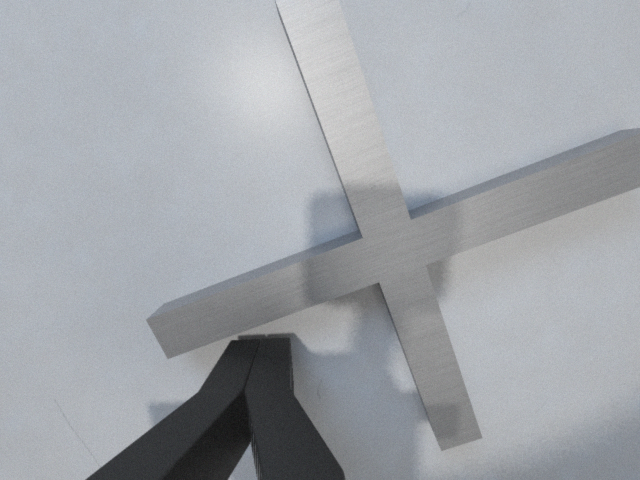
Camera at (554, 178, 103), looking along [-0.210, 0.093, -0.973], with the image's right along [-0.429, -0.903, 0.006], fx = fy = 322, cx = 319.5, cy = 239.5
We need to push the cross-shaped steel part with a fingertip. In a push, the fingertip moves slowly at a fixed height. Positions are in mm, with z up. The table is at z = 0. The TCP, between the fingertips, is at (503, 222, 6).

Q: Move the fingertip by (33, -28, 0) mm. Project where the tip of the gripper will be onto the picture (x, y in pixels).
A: (291, 241)

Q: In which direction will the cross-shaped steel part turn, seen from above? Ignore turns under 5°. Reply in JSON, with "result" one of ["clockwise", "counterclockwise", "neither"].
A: {"result": "clockwise"}

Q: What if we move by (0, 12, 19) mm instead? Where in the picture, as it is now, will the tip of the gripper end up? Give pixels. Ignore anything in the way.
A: (215, 417)

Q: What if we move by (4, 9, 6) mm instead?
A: (227, 372)
